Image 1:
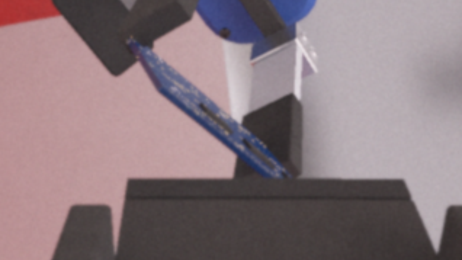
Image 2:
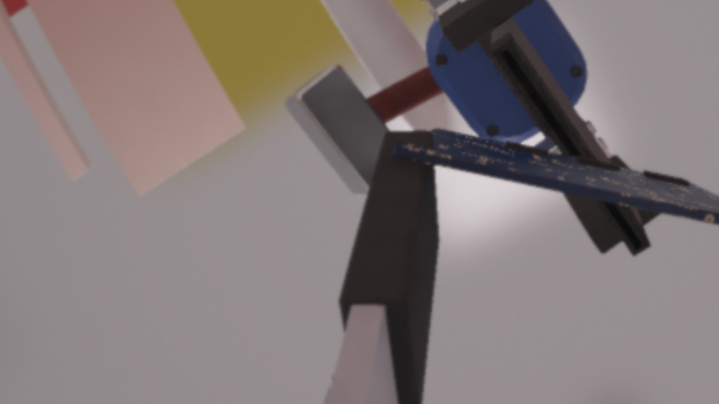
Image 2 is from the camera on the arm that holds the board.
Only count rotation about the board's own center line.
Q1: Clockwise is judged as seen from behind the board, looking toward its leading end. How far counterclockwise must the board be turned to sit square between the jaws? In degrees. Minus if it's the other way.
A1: +13
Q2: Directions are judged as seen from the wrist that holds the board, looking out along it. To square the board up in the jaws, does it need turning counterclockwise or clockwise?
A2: Counterclockwise
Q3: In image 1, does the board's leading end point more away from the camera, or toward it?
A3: Toward
